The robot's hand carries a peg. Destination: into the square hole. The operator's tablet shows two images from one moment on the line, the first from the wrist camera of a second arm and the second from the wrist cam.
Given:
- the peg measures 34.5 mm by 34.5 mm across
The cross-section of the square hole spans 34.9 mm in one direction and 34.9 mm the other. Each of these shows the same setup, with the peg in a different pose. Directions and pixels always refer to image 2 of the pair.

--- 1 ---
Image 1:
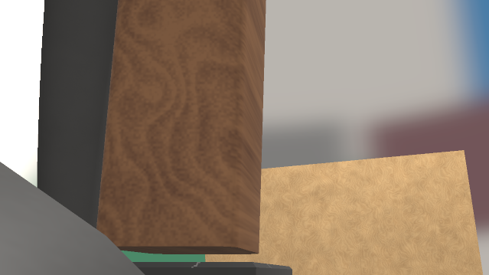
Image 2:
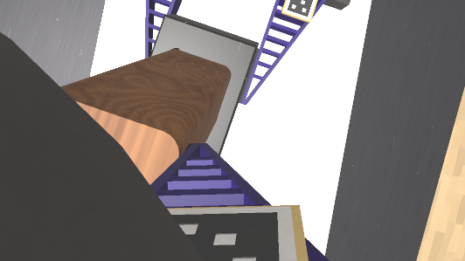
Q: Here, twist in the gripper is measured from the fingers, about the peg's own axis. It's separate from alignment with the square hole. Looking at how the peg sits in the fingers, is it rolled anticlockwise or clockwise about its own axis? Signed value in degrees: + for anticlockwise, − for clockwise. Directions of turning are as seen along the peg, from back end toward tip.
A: -20

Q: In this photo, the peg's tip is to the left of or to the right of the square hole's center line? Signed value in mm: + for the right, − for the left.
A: +0.2

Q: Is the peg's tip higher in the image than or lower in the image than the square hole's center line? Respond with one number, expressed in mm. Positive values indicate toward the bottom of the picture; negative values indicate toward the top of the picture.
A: +0.1

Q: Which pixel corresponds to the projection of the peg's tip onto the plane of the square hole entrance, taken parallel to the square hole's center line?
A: (191, 88)

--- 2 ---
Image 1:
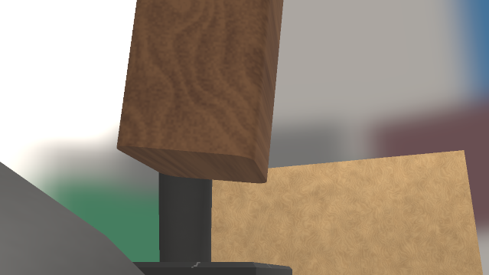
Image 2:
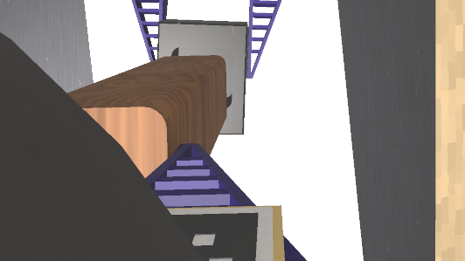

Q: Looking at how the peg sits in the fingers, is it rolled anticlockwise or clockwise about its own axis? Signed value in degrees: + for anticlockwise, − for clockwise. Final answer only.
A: 0

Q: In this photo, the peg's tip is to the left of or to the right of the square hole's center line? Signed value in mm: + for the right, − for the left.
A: -2.3

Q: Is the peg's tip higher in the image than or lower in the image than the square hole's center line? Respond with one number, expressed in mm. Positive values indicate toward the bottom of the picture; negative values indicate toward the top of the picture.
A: +0.5

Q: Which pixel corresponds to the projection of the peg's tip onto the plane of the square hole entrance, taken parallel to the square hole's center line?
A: (197, 79)

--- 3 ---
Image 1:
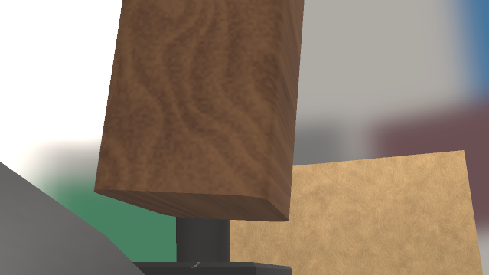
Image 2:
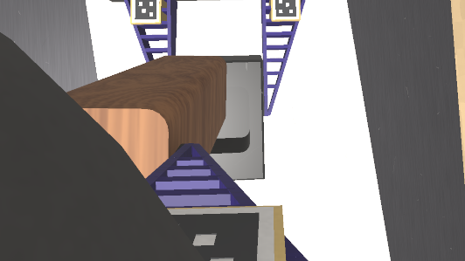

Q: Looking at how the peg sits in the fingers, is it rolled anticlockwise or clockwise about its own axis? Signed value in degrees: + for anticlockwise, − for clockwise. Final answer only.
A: -2

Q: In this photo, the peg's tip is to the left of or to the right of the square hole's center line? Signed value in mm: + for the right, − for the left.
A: -11.4

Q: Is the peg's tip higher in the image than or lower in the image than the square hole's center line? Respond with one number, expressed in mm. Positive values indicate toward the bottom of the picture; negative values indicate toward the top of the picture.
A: -18.3

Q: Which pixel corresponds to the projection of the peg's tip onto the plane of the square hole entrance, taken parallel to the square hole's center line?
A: (194, 86)
